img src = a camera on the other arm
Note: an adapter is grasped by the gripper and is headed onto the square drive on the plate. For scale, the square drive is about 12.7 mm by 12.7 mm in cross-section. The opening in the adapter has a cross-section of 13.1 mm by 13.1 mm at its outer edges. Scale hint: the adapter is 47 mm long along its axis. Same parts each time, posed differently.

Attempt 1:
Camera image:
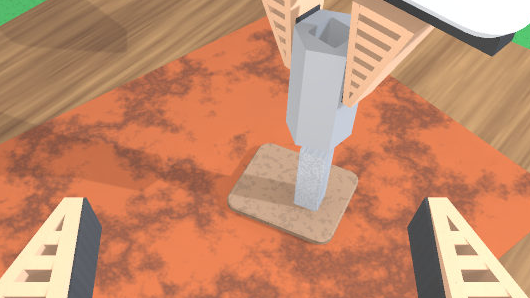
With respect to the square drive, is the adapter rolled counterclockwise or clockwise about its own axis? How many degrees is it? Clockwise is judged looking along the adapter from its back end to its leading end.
Clockwise, 20°
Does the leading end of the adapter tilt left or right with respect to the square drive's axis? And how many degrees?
0°
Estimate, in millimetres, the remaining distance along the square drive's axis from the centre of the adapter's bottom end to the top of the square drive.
11.6 mm

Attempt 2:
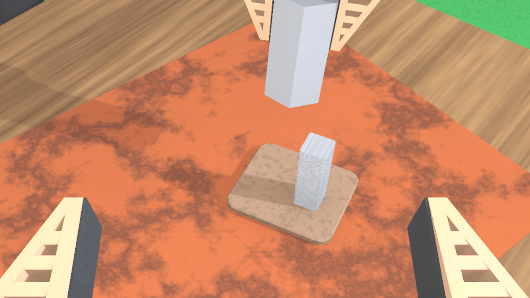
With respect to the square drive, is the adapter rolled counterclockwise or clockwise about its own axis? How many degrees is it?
Counterclockwise, 16°
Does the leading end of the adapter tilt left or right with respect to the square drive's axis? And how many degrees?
Left, 3°
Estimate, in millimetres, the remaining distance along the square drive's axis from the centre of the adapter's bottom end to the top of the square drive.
8.5 mm

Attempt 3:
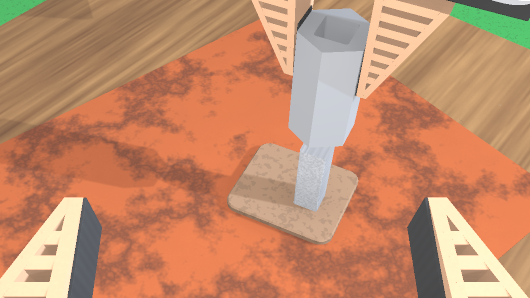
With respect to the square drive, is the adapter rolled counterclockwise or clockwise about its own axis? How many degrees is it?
0°
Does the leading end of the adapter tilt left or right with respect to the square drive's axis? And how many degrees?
0°
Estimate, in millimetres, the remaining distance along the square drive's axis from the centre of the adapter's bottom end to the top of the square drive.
12.0 mm

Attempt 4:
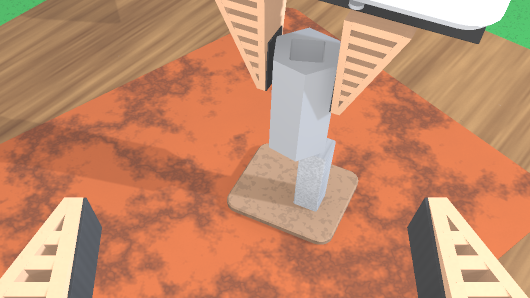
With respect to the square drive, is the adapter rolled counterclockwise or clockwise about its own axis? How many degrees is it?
Counterclockwise, 19°
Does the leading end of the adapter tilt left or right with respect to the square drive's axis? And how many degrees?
0°
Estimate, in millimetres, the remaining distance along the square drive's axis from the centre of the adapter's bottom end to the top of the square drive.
0.2 mm

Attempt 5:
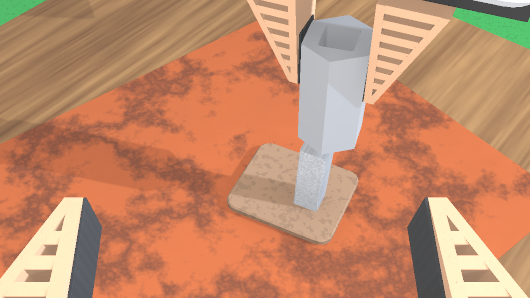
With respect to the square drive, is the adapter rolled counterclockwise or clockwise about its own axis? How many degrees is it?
Counterclockwise, 7°
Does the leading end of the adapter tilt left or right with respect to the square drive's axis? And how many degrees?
Right, 3°
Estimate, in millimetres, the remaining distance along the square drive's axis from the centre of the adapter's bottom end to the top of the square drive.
8.5 mm

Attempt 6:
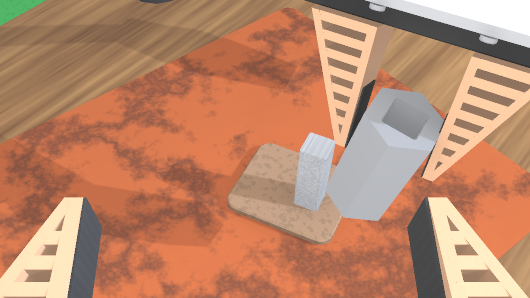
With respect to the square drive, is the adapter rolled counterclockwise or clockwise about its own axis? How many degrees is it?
Clockwise, 5°
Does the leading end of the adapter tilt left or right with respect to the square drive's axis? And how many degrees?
Left, 10°
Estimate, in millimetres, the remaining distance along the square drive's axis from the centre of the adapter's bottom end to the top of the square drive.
4.4 mm

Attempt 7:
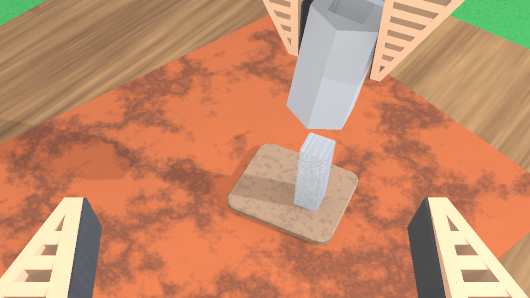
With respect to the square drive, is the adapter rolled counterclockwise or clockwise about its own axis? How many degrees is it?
0°
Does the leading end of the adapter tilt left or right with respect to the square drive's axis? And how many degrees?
Left, 7°
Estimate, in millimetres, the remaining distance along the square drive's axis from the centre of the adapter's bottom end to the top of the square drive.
21.9 mm

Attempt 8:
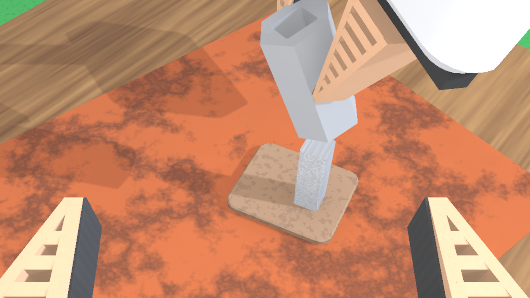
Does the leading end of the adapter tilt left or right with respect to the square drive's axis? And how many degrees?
Right, 22°
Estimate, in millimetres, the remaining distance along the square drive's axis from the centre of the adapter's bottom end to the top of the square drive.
17.7 mm
